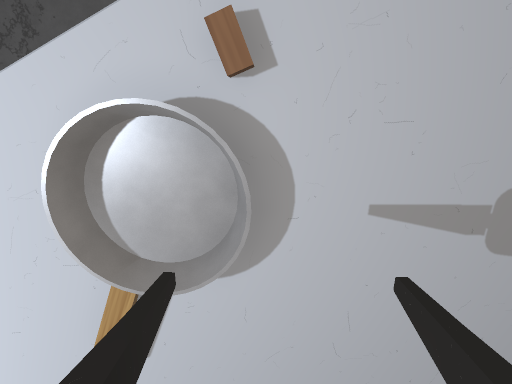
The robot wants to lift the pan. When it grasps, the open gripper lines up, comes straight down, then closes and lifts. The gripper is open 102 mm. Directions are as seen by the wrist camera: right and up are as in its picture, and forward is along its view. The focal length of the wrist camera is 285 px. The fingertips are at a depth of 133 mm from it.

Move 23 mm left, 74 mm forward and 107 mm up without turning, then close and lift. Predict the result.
A finger hits the pan on the way in.

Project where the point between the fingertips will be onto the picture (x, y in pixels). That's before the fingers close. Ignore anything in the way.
[241, 101]

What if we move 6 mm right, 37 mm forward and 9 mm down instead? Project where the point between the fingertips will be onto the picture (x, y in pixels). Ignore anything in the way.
[287, 275]

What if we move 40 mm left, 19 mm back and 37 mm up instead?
[189, 204]

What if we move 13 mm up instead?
[283, 252]

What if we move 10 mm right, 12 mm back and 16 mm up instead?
[310, 251]
